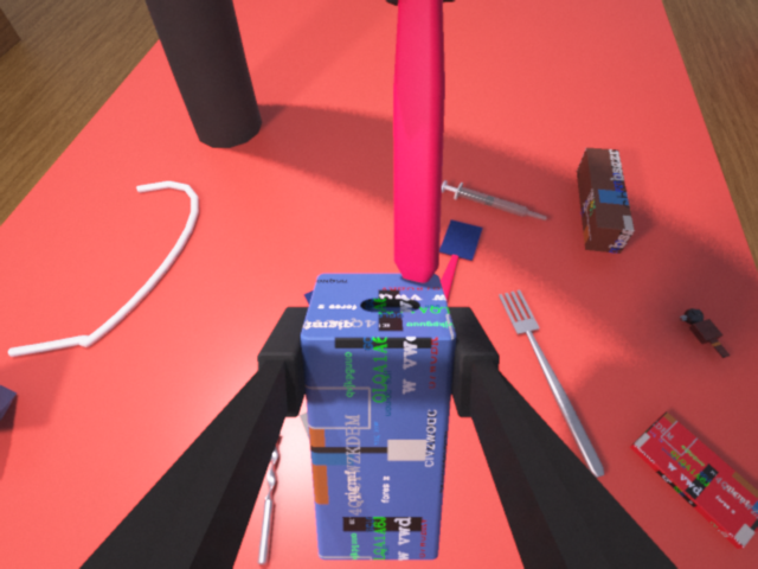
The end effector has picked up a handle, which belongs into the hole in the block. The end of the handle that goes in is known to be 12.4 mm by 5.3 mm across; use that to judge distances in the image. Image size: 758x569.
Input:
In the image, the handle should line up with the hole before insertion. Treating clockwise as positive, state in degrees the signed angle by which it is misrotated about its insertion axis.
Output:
+36°
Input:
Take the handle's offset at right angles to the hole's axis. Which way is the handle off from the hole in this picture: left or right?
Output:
right
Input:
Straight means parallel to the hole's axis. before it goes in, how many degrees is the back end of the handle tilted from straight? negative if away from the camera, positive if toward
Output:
-2°
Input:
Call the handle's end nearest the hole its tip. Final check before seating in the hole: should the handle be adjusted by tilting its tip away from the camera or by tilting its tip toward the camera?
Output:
It should be adjusted by tilting its tip 2° away from the camera.
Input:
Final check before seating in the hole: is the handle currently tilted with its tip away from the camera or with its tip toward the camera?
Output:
It is tilted with its tip 2° toward the camera.
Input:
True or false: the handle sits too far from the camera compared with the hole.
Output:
True
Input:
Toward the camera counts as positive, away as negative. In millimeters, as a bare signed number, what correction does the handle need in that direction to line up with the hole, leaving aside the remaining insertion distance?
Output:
12.7
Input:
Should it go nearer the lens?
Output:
Yes
